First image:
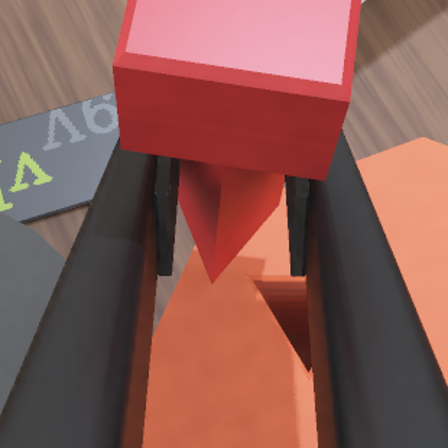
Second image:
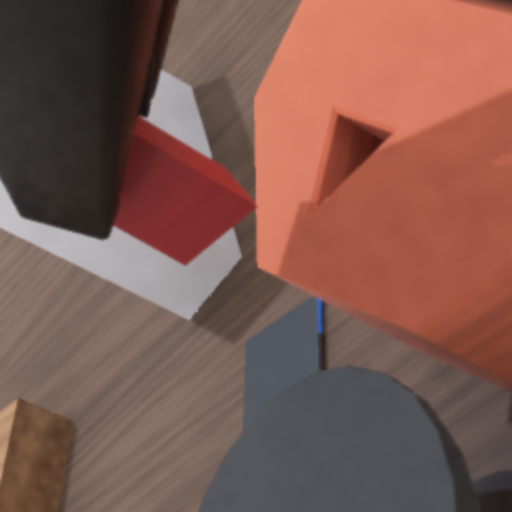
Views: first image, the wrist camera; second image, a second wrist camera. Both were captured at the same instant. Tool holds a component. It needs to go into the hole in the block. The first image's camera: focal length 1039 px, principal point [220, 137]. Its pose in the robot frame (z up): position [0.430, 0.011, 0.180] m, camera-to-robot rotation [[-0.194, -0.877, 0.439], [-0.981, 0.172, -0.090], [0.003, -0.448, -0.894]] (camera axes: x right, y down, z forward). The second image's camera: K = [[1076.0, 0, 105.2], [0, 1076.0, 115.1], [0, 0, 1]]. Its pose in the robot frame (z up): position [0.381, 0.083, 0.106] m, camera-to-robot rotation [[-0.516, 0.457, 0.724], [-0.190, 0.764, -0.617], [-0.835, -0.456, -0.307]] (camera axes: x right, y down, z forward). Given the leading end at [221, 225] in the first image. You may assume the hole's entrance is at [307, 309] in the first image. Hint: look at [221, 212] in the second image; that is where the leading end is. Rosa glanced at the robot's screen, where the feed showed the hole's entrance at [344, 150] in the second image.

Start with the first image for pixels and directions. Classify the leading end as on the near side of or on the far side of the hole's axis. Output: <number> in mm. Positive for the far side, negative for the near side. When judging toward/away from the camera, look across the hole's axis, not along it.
7
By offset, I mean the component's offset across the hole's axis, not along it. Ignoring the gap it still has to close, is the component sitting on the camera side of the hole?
No
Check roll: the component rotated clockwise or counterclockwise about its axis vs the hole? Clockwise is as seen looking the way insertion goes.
clockwise
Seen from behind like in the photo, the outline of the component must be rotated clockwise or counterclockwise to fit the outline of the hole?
counterclockwise
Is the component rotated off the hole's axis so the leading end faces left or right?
left
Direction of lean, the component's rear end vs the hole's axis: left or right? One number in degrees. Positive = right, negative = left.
2
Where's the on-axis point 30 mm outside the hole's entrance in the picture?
[326, 235]
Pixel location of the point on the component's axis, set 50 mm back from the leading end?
[241, 37]
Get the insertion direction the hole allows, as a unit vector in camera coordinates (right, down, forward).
[0.00, 0.45, 0.89]
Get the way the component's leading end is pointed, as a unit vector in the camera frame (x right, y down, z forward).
[-0.04, 0.45, 0.89]
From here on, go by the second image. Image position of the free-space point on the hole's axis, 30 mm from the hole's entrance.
[165, 46]
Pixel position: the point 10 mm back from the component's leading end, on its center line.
[162, 178]
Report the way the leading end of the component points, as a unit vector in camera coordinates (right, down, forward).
[0.82, 0.49, 0.29]
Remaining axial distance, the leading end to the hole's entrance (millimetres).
11 mm
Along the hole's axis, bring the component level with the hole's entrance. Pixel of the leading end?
[285, 246]
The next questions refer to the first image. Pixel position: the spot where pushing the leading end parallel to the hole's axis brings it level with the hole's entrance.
[221, 252]
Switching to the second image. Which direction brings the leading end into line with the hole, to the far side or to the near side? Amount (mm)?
near side, 1 mm
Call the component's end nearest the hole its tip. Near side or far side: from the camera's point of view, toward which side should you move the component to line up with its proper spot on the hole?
Near side
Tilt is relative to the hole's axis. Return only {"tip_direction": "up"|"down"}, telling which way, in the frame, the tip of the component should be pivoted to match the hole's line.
{"tip_direction": "up"}
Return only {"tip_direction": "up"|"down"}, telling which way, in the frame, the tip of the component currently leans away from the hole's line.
{"tip_direction": "down"}
